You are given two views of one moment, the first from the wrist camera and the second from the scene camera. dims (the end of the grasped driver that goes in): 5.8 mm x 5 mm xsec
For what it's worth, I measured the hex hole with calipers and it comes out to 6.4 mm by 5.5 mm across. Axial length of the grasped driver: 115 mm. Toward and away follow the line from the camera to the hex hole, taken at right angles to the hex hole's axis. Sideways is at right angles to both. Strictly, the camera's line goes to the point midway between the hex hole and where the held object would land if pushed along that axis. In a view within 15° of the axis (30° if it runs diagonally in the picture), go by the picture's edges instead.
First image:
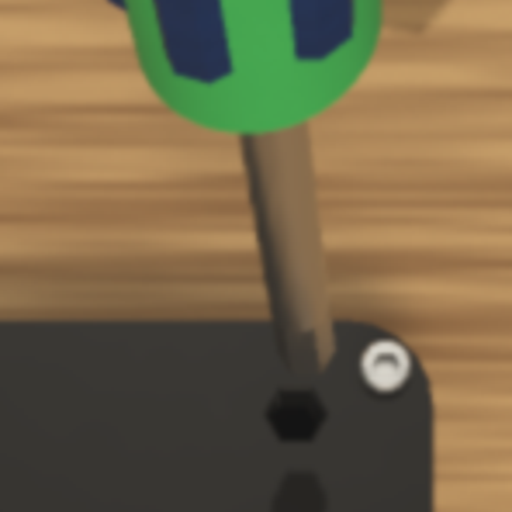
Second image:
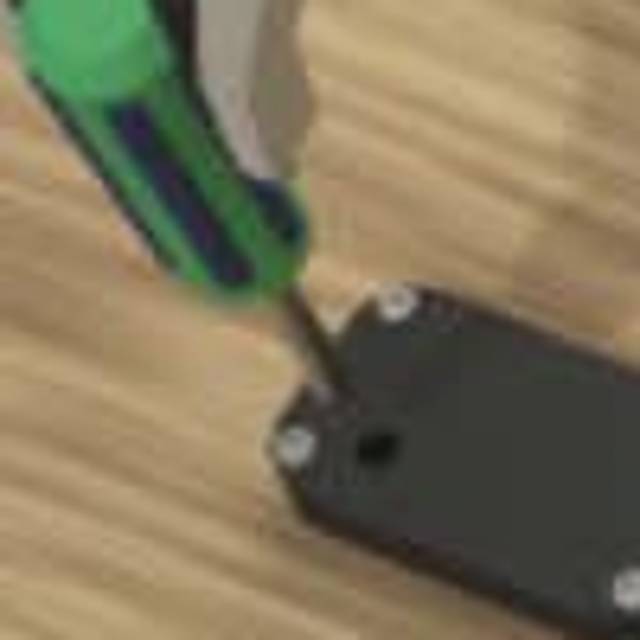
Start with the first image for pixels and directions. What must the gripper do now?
Swing the grasped driver's tail end 10° right and 8° closer to the camera, pivoting on its leading end. Shift the grasped driver 1.5 mm closer to the camera. Then slide it straight in.
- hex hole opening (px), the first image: x=296, y=414
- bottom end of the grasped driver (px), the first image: x=306, y=353
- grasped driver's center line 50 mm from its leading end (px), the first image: x=258, y=34
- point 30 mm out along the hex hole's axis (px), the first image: x=315, y=328
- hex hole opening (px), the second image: x=377, y=448
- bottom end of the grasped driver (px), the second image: x=338, y=386
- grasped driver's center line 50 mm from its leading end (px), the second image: x=243, y=240
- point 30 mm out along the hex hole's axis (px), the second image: x=319, y=323
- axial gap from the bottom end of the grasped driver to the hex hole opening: 17.2 mm
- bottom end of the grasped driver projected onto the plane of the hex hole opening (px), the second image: x=371, y=457
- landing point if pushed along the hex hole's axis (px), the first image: x=296, y=400
